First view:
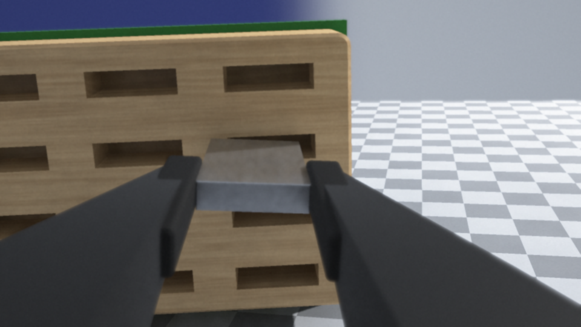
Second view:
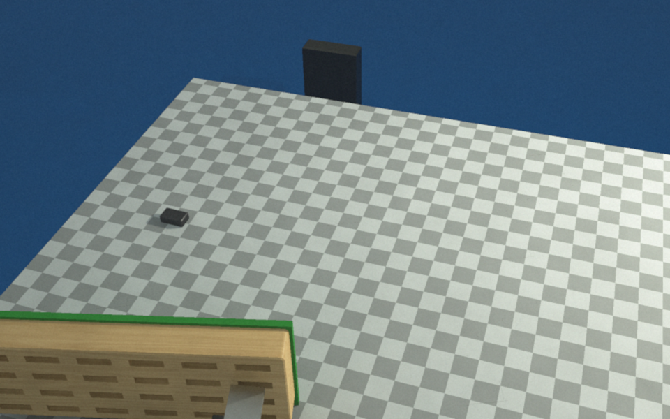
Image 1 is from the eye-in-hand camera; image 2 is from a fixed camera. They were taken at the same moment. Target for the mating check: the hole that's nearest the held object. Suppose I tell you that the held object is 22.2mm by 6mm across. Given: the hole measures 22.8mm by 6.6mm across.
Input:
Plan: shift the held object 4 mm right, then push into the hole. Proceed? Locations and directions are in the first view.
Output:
Not yet. Twist the held object 4.8 degrees counterclockwise, as seen from its back end. Then make that move, and push it straight in.
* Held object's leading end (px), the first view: [254, 151]
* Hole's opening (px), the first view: [271, 147]
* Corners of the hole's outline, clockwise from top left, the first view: [227, 137], [315, 133], [315, 158], [228, 162]
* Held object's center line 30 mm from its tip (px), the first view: [253, 185]
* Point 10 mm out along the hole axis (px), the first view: [272, 157]
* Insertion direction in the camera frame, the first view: [-0.05, -0.25, 0.97]
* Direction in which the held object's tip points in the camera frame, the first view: [-0.05, -0.25, 0.97]
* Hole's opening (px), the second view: [255, 385]
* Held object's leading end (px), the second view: [247, 388]
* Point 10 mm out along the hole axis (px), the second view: [253, 397]
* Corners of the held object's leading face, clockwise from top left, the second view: [230, 384], [264, 387], [264, 392], [230, 389]
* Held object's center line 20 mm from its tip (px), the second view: [243, 414]
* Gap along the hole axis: 3 mm
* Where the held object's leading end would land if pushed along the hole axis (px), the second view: [248, 384]
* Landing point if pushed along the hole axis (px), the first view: [254, 148]
